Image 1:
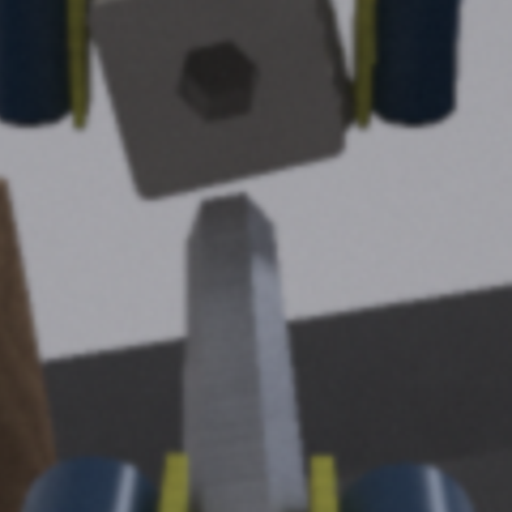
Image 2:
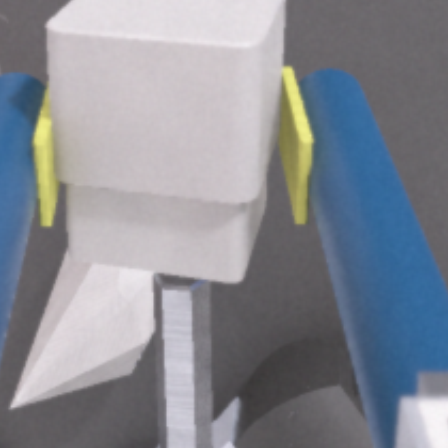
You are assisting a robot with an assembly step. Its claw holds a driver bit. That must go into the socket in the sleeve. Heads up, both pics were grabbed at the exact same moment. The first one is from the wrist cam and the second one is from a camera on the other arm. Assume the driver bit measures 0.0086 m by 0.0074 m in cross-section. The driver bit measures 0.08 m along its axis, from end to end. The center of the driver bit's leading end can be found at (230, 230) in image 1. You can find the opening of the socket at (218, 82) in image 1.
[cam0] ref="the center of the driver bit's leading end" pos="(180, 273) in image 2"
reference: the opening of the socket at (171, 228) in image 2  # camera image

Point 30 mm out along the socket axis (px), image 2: (171, 412)
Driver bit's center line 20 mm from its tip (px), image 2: (184, 386)
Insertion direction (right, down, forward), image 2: [-0.01, -0.94, -0.34]
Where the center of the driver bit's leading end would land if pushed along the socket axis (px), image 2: (181, 188)
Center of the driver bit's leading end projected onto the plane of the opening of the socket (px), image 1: (232, 185)
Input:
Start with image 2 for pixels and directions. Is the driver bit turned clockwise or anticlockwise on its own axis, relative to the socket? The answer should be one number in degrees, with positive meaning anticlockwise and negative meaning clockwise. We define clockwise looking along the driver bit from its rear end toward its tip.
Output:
-4
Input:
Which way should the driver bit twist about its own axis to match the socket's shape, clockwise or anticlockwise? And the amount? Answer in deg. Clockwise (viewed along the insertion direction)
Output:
4 degrees anticlockwise
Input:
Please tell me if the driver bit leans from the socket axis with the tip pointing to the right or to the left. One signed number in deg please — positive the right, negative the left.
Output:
-2
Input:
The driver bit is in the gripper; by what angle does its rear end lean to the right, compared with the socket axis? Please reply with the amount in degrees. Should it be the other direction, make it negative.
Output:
2
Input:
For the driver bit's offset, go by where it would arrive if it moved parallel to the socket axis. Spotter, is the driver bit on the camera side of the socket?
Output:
No
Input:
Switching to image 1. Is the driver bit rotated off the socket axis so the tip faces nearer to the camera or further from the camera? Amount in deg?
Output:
2 degrees further
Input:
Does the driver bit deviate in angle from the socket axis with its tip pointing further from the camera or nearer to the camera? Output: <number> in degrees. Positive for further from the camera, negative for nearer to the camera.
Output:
2
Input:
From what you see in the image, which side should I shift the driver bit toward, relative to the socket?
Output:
The left
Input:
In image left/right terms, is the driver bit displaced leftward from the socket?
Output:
No
